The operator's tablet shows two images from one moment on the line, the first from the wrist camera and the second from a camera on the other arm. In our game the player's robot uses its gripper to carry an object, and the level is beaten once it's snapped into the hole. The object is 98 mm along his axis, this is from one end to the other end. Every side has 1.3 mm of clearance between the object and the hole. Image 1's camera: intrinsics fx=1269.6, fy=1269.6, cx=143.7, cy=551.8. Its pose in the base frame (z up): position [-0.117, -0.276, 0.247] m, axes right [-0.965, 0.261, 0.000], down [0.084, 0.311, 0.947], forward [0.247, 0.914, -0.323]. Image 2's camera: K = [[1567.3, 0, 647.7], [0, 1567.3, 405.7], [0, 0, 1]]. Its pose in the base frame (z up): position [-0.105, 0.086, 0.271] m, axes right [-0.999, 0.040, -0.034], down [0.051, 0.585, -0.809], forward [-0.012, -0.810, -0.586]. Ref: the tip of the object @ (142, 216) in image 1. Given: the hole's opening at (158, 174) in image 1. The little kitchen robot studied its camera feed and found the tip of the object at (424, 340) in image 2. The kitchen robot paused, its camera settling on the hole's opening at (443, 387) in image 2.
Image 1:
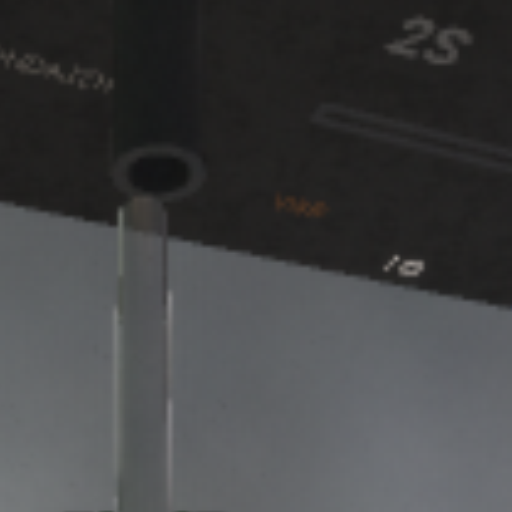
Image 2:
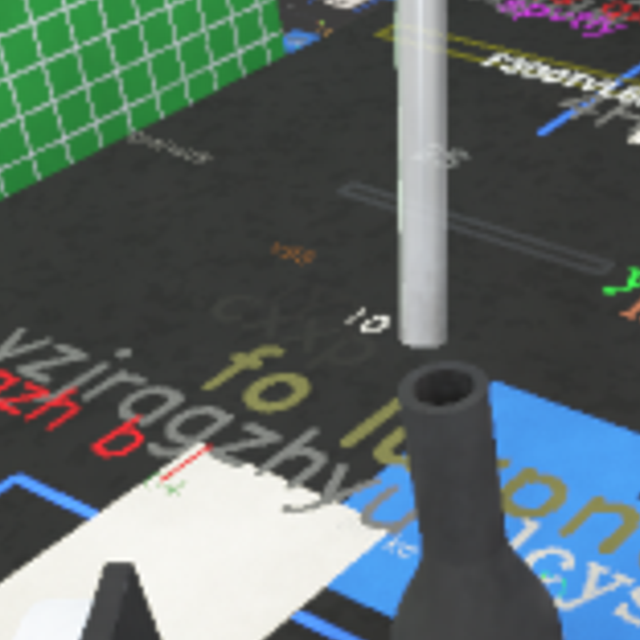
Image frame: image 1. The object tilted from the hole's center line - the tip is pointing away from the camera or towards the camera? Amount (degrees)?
Away, 18°

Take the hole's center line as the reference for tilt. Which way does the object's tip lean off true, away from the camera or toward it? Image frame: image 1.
Away

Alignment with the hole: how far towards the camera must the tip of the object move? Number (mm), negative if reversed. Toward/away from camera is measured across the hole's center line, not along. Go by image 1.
-0.8

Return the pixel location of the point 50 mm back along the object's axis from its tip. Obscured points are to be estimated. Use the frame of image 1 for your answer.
(143, 472)

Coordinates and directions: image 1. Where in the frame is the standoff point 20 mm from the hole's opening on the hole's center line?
(159, 289)

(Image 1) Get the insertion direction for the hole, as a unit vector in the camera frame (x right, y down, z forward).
[0.00, -0.95, 0.32]

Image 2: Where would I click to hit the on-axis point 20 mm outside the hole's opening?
(428, 277)

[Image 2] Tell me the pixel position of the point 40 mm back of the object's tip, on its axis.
(422, 78)

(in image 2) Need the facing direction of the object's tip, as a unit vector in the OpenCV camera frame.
[-0.04, 0.95, 0.32]

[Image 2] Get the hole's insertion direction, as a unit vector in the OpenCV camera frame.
[0.03, 0.81, 0.59]

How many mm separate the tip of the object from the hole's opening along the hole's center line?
8.0 mm

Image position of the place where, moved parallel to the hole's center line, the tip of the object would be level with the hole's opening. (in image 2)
(430, 382)

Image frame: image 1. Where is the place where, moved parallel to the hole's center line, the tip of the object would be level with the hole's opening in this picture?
(142, 171)
